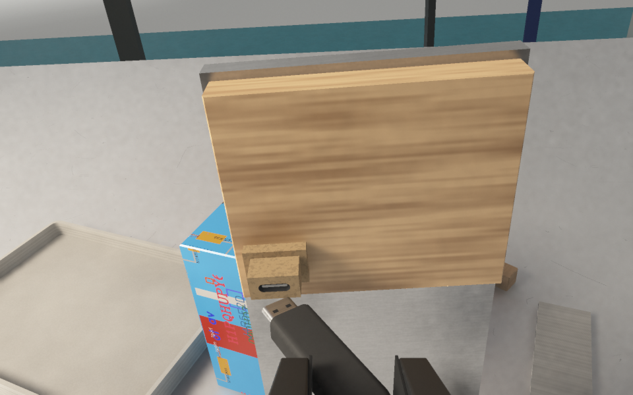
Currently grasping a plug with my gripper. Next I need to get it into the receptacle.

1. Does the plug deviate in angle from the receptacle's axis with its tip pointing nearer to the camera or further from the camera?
further
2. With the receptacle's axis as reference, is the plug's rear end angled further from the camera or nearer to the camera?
nearer
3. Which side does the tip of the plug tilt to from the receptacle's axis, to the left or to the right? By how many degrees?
left, 31.9°
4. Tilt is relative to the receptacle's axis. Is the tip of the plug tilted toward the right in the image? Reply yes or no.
no
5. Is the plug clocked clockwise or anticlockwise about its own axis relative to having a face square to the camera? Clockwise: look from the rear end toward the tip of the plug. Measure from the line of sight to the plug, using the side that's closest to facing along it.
clockwise
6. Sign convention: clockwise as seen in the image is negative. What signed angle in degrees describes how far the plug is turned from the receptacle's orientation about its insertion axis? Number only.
-4.4
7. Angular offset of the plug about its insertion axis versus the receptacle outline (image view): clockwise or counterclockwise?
clockwise
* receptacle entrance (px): (274, 287)
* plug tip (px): (275, 304)
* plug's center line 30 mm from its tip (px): (343, 384)
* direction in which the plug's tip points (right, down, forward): [-0.54, -0.41, 0.74]
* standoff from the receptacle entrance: 6.1 mm
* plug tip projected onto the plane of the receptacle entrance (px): (277, 288)
